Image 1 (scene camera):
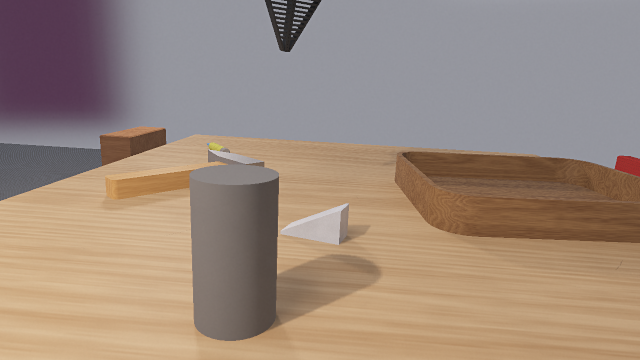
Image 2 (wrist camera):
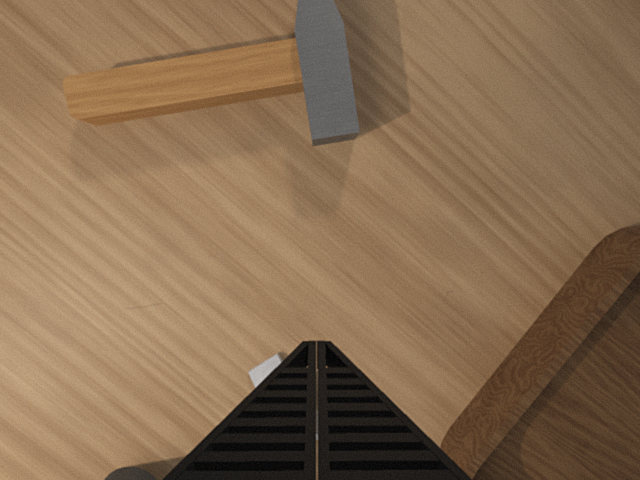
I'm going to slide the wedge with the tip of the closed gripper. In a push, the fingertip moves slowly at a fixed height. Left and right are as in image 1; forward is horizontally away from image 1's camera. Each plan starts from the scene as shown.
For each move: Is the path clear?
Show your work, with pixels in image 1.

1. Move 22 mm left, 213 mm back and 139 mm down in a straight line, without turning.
Path of the gripper's tip: [284, 51] to [212, 267]
Height above the table: 163 mm to 24 mm
After 226 mm, a finger hits the cylinder at [215, 165].
Answer: No

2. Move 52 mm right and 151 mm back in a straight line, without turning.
Path of the gripper's tip: [284, 51] to [343, 40]
Height above the table: 163 mm to 163 mm
Nothing is in the way.
Answer: Yes

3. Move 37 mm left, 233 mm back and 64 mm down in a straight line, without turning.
Path of the gripper's tip: [284, 51] to [170, 148]
Height above the table: 163 mm to 99 mm
Nothing is in the way.
Answer: Yes

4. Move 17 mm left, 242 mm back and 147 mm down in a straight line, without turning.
Path of the gripper's tip: [284, 51] to [209, 306]
Height above the table: 163 mm to 16 mm
After 218 mm, a finger hits the cylinder at [215, 165].
Answer: No

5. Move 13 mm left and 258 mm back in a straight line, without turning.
Path of the gripper's tip: [284, 51] to [202, 8]
Height above the table: 163 mm to 163 mm
Nothing is in the way.
Answer: Yes
